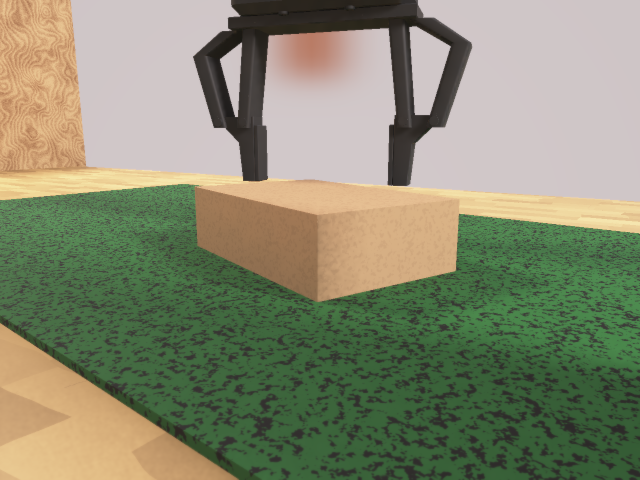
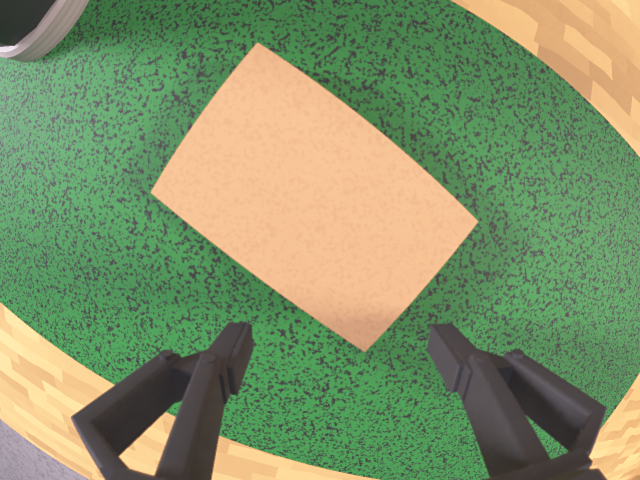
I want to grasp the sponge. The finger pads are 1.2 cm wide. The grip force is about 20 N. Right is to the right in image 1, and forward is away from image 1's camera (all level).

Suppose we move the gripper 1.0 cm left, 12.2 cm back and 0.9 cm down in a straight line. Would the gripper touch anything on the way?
Yes.
